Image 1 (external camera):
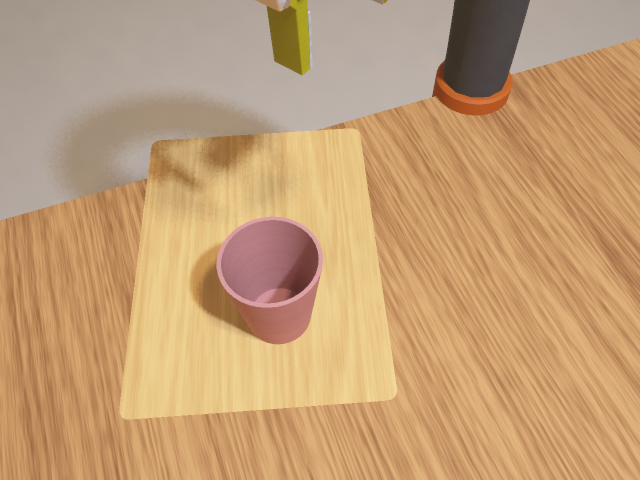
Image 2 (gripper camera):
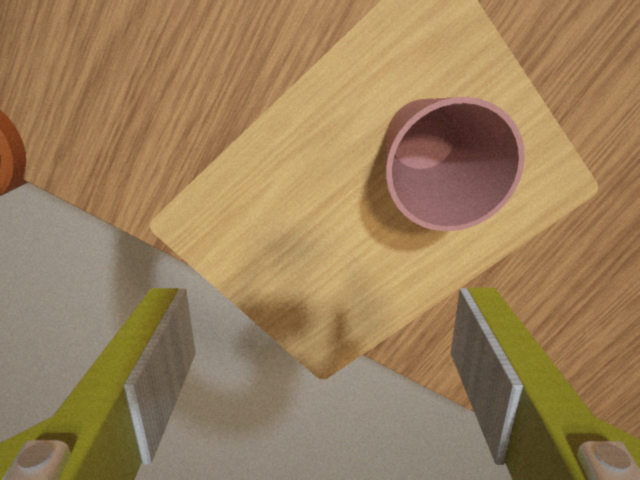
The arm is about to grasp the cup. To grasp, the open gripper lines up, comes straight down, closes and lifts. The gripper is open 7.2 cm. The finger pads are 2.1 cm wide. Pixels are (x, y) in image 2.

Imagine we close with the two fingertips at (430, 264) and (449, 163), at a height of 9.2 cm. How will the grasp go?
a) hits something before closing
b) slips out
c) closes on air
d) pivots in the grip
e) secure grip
e

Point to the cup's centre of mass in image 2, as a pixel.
(435, 149)
